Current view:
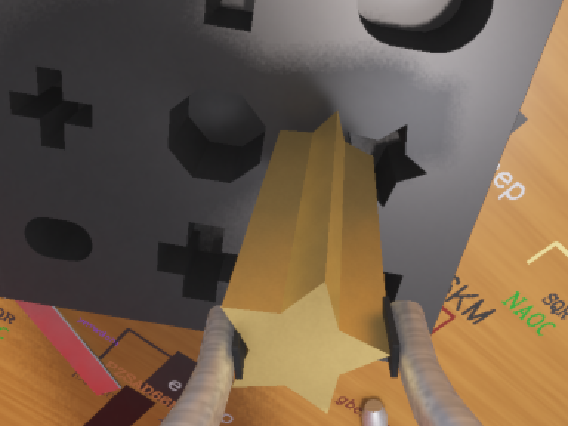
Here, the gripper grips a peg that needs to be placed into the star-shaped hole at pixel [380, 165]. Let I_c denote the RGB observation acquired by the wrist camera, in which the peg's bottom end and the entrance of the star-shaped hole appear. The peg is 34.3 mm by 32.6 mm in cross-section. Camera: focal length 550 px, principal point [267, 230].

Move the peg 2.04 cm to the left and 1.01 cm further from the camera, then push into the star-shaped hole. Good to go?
No. That move goes the wrong way. Tilt the peg's tail end 2.9° to the right, pivoting on its tip. Twist it 12.2° clockwise, as seen from its tail end. Move the peg 2.04 cm to the right and 1.01 cm further from the camera. Then guide it straight in.
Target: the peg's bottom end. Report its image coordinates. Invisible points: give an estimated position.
[322, 157]
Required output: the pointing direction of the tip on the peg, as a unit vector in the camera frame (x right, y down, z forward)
[0.13, -0.49, 0.86]
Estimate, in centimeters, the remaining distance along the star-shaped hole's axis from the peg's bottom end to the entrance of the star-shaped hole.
0.85 cm
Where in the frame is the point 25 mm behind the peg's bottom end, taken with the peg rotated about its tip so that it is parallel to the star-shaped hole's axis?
[322, 187]
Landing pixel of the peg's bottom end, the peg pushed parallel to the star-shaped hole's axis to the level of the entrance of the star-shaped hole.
[322, 148]
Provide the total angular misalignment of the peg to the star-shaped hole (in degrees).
3.0
